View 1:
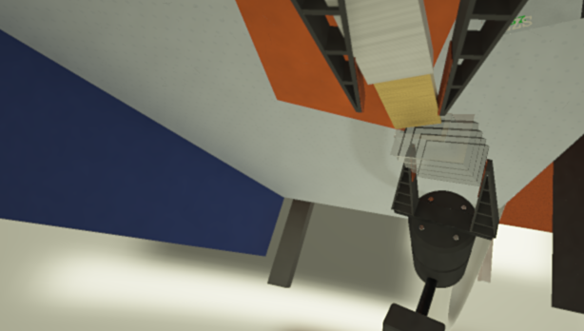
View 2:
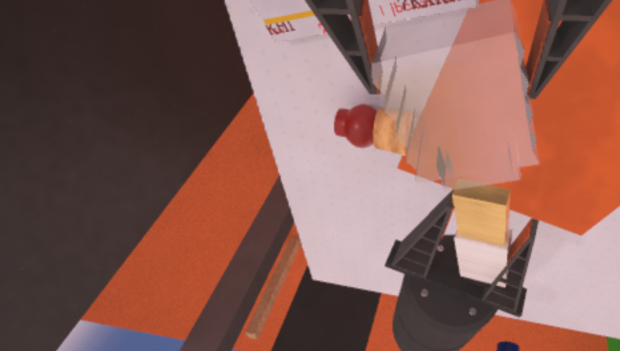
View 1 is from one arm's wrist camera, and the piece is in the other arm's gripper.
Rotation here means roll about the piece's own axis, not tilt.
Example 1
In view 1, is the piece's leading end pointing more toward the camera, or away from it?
toward
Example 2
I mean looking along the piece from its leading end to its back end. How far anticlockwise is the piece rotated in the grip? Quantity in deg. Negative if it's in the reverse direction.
1
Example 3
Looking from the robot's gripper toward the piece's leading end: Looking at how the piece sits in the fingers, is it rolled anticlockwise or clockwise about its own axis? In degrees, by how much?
clockwise, 1°
